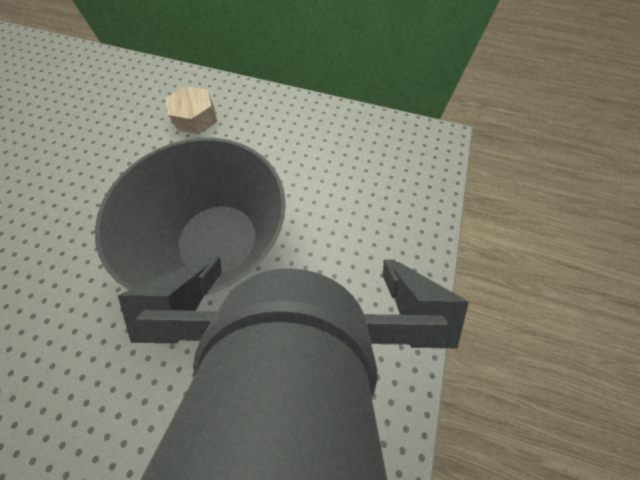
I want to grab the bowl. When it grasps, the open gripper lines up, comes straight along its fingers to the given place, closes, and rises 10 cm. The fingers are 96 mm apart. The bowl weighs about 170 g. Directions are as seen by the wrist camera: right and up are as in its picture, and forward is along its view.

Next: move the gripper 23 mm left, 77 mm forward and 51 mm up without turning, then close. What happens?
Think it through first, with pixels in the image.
Open fingertips: [226, 198] and [336, 200]
Their height above the table: 59 mm
Way in: clear.
The fingers overlap it by 13 mm from their tips.
Width at the pads: 9 mm
Once gripped, the pads press on it about 15° from head-on.
Weight: about 170 g
Center of mass: [208, 228]
That's more twist than the pads can resist.
Answer: It swings in the fingers, since they grip too far from its center of mass.
